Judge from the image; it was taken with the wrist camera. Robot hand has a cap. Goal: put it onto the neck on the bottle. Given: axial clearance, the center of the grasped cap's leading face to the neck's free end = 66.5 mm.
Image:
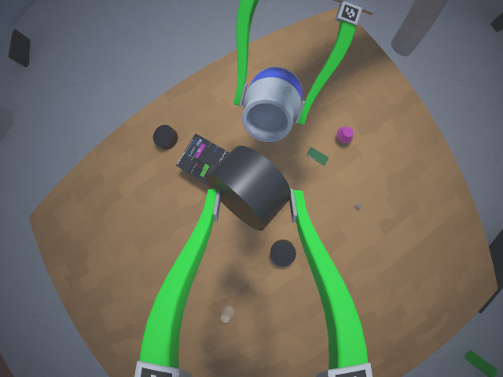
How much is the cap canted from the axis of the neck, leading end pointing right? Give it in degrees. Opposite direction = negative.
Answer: 26
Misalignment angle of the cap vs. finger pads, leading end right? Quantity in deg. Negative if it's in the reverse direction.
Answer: 40
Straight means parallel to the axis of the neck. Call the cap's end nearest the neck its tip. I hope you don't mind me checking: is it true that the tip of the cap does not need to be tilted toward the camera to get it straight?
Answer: Yes
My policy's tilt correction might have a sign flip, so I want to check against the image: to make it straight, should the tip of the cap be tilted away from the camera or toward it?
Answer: The tip should be tilted away from the camera.
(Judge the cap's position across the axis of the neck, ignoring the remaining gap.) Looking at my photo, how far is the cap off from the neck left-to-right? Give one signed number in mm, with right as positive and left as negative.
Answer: +7 mm
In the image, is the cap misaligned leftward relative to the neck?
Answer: No
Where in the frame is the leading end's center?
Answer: (261, 174)
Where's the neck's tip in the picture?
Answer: (266, 121)
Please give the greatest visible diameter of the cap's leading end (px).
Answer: 75 px
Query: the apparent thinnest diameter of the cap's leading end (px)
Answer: 28 px
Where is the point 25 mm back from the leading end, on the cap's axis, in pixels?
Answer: (235, 201)
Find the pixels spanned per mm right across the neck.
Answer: 1.2
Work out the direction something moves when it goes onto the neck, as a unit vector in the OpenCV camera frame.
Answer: [0.18, -0.71, 0.68]
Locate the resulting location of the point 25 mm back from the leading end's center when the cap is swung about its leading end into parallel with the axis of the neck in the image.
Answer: (253, 203)
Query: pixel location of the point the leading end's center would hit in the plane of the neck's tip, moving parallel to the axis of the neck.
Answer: (274, 123)
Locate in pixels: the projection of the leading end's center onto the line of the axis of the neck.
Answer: (251, 172)
